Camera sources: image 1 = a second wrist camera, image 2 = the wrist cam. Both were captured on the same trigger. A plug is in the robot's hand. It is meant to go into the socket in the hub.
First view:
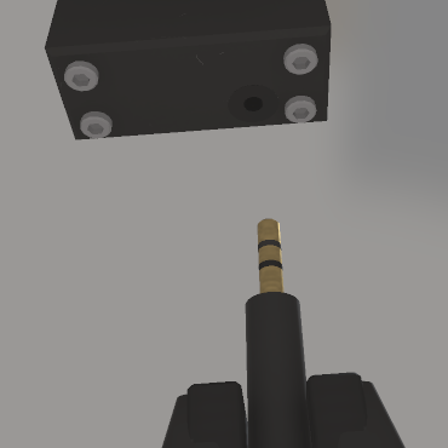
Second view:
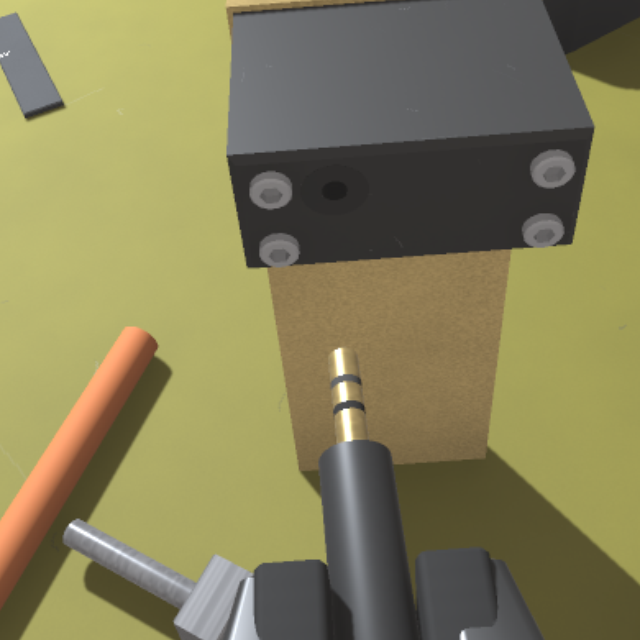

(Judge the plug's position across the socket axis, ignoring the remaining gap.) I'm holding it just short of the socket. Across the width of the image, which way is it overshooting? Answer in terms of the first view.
To the right.

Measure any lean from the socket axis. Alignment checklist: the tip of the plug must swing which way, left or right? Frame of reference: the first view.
left

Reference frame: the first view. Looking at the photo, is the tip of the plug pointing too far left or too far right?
It's pointing too far right.

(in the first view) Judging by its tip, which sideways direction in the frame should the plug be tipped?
Left

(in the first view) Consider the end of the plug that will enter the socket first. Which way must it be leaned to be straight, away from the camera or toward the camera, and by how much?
Away from the camera, 2°

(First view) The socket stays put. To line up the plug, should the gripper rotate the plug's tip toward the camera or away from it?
Rotate the tip 2° away from the camera.

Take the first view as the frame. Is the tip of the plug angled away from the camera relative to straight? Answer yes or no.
no
